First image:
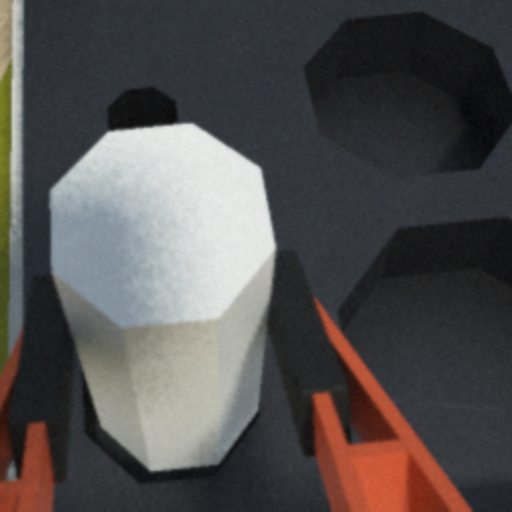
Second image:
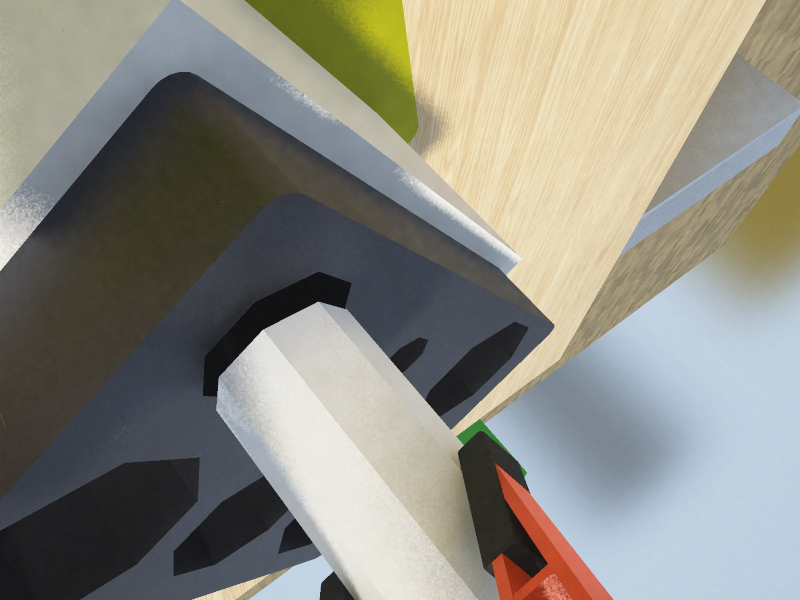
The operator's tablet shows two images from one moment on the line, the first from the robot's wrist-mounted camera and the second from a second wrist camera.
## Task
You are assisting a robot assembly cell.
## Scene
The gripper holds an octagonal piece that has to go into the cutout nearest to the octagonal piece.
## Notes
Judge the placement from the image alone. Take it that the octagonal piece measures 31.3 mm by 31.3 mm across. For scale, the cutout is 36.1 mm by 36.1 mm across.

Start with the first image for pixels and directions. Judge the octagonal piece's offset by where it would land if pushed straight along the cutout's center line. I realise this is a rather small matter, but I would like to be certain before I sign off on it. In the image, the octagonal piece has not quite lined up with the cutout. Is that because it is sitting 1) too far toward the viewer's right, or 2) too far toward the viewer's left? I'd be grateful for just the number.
1

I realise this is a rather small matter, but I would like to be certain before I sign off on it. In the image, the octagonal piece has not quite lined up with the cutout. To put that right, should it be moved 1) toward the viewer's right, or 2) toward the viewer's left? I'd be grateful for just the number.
2

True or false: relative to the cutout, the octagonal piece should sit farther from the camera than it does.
True

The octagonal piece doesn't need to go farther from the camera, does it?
Yes, it does.

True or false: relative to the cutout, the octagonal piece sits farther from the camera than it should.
False
